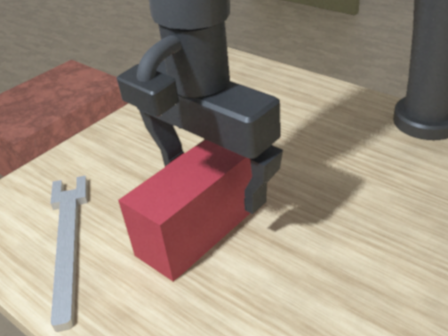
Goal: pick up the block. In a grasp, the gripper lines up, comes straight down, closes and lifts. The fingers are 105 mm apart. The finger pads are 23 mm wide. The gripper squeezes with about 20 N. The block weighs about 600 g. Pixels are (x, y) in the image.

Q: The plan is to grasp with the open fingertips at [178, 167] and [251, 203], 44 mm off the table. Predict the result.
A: It's held firmly, and lifts cleanly.
